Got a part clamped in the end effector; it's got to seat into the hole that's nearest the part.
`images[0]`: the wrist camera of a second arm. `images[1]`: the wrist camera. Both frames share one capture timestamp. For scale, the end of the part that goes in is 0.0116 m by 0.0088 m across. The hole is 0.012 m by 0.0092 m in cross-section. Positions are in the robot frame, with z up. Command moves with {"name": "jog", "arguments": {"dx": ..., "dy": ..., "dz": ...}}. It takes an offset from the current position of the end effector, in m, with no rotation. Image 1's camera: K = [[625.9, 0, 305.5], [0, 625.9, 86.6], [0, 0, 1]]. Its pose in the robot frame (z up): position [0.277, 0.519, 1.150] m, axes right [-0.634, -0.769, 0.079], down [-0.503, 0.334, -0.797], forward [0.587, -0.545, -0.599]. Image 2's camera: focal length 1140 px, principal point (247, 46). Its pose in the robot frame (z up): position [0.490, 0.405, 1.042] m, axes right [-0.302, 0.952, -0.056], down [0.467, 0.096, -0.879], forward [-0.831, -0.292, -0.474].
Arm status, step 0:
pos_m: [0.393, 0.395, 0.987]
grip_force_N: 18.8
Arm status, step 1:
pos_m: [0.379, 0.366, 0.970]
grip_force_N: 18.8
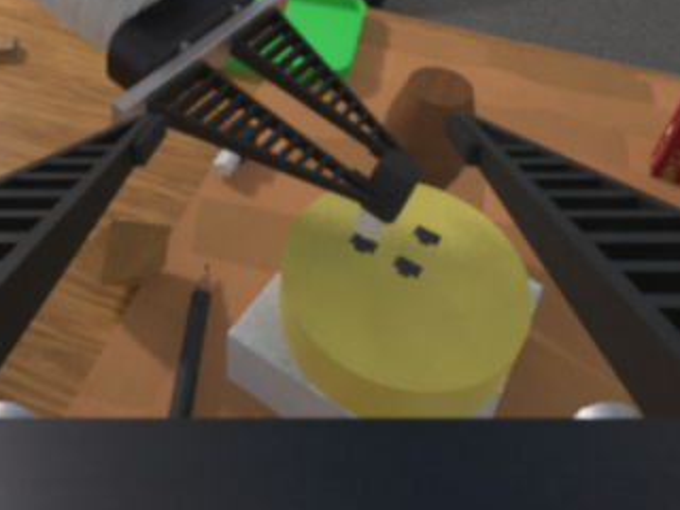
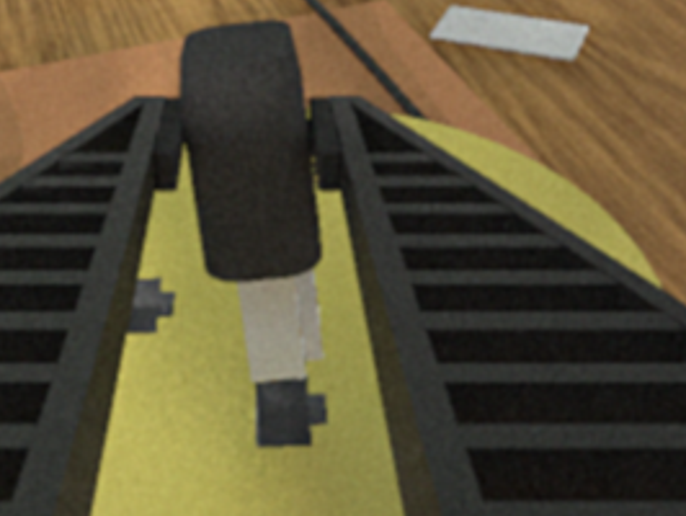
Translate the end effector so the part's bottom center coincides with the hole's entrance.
{"name": "jog", "arguments": {"dx": 0.000, "dy": 0.000, "dz": -0.010}}
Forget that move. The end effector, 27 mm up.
{"name": "jog", "arguments": {"dx": 0.000, "dy": 0.000, "dz": 0.027}}
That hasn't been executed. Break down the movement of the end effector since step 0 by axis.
[-0.014, -0.029, -0.017]
